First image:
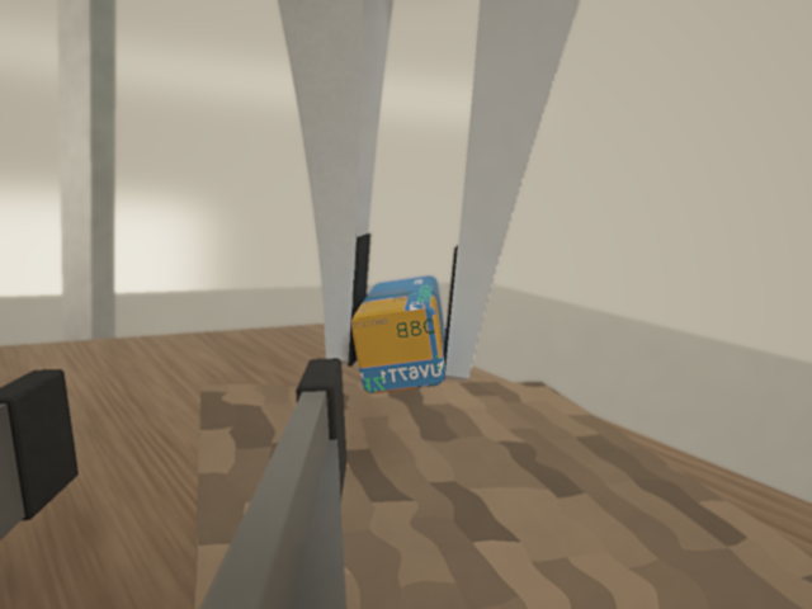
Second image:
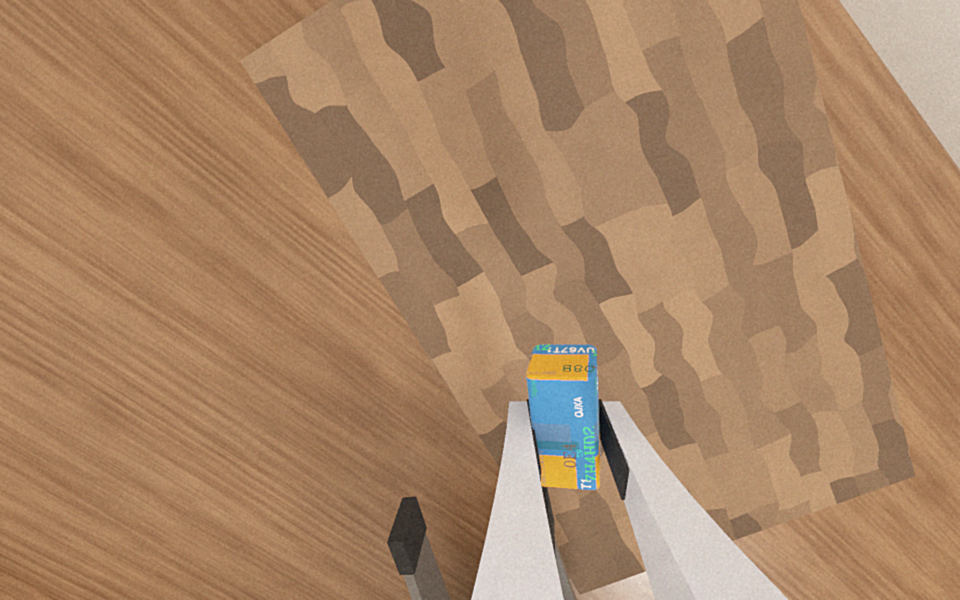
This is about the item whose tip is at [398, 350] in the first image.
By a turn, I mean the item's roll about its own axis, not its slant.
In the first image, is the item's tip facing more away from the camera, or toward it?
toward
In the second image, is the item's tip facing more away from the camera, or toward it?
away
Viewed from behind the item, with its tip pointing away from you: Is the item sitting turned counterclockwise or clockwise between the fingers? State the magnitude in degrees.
clockwise, 14°
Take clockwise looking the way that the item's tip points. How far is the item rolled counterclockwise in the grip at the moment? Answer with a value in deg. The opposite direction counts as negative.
-14
